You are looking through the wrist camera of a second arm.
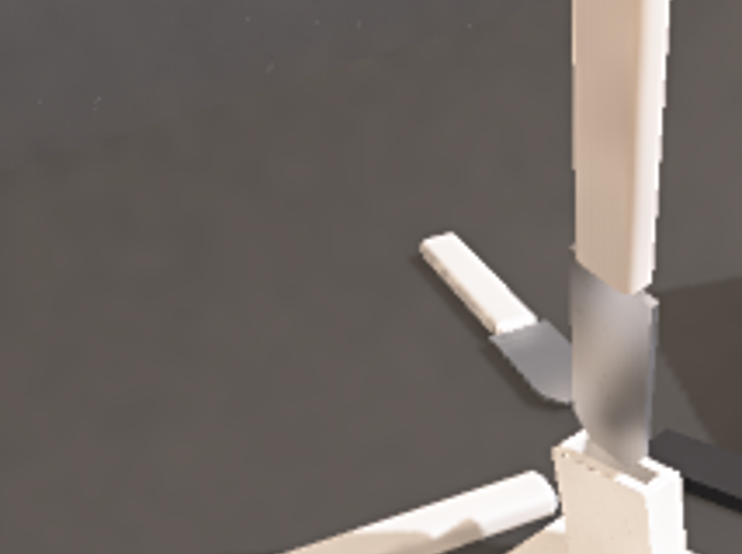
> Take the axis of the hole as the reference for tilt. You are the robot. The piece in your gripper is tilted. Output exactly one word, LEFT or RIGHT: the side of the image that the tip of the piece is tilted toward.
LEFT
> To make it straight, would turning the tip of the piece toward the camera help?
Yes
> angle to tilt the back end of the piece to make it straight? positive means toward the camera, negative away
-18°
